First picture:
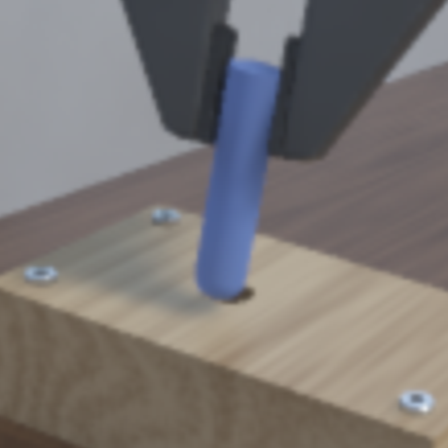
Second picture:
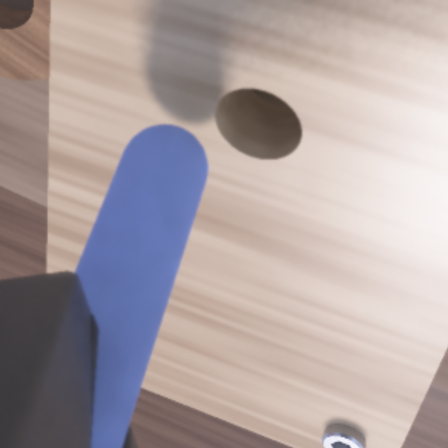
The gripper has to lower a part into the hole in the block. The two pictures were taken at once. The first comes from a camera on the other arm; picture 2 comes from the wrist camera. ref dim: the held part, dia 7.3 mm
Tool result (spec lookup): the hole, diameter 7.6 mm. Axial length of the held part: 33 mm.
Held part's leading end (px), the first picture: [216, 297]
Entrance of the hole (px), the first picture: [228, 292]
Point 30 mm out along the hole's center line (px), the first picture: [234, 91]
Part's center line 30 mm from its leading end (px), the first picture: [253, 91]
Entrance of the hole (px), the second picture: [258, 124]
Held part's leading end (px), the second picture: [175, 137]
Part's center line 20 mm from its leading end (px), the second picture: [102, 339]
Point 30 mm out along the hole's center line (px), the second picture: [114, 424]
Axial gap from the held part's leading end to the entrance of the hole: 2.2 mm
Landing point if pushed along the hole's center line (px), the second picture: [184, 121]
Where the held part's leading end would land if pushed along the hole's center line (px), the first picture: [216, 311]
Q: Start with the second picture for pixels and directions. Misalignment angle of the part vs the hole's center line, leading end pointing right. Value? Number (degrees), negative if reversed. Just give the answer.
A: -7.2
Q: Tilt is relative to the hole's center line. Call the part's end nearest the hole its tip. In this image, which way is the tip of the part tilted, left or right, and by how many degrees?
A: Left, 7.2 degrees
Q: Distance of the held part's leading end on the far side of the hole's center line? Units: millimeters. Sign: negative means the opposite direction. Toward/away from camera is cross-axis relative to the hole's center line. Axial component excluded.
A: 3.6
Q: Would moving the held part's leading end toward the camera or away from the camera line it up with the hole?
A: Toward
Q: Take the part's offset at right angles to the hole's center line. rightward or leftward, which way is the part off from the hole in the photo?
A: leftward
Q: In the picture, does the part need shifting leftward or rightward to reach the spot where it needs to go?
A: It needs shifting rightward.
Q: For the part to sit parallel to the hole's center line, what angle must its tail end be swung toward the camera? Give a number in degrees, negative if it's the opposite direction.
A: 3.7
